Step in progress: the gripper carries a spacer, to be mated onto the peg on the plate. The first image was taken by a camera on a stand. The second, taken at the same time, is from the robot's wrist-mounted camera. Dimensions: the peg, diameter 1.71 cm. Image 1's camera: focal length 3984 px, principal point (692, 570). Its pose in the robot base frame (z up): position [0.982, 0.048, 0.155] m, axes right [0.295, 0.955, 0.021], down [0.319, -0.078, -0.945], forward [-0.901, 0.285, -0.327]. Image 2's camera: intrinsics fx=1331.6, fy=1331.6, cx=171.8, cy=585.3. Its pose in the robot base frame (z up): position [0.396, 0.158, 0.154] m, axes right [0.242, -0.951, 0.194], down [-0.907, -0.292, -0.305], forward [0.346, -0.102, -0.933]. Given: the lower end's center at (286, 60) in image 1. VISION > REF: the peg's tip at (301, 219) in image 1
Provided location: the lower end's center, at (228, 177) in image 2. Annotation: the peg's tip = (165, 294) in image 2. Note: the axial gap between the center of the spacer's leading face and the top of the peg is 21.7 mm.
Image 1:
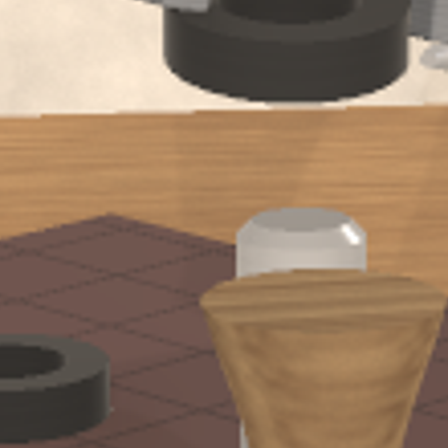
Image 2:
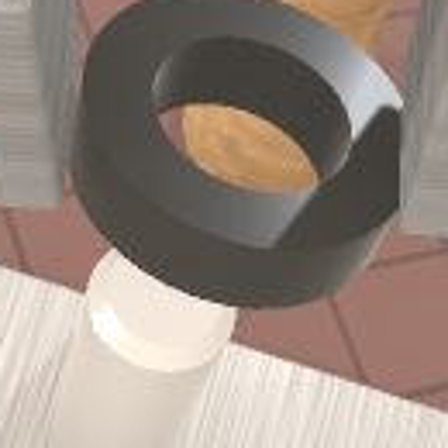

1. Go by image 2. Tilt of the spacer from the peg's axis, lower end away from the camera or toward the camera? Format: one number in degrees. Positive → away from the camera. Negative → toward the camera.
-9
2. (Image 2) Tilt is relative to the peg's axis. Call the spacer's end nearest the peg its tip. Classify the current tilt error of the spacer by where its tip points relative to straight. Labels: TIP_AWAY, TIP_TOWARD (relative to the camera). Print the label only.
TIP_TOWARD
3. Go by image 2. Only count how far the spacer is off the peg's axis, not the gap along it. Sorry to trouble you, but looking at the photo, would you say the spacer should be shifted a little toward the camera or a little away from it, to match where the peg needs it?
toward
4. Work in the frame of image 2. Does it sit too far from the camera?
Yes.
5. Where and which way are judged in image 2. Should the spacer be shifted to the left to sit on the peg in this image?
Yes
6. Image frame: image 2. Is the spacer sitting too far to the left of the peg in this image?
No
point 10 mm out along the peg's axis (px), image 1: (300, 145)
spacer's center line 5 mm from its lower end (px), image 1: (287, 23)
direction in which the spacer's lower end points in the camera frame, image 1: [-0.06, 0.88, 0.47]
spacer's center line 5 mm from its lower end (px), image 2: (243, 140)
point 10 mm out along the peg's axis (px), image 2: (183, 245)
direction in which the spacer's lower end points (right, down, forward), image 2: [-0.24, 0.44, 0.87]
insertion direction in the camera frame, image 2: [-0.19, 0.30, 0.93]
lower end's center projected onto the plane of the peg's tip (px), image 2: (183, 292)
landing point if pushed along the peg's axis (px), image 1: (288, 221)
